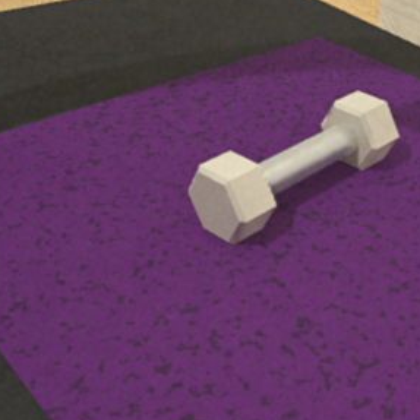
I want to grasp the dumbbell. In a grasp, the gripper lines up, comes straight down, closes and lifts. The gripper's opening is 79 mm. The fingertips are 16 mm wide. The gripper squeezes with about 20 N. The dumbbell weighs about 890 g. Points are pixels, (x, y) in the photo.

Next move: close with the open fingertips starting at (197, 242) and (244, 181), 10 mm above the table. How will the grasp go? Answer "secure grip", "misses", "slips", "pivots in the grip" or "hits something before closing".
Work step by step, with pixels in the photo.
Way in: clear.
The fingers overlap it by 39 mm from their tips.
Width at the pads: 41 mm
Once gripped, the pads press on it about 10° from head-on.
Weight: about 890 g
Center of mass: (300, 161), 66 mm horizontally from the middle of where it's gripped
That's more twist than the pads can resist.
Answer: pivots in the grip
